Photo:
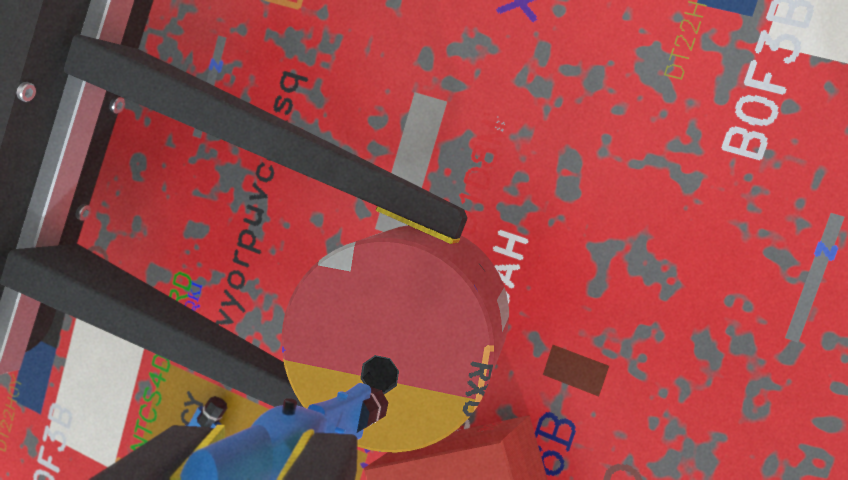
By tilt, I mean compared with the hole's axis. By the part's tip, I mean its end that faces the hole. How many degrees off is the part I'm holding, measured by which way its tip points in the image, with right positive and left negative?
10°
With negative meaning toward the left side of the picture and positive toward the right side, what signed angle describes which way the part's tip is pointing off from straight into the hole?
+10°
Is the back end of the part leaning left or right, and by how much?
Left, 10°
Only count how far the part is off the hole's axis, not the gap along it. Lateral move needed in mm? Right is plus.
-3.4 mm
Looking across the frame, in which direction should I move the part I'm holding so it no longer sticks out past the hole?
To the left.
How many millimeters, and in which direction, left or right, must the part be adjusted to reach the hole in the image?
3.4 mm, left
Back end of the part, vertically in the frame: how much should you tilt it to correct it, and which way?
3°, down
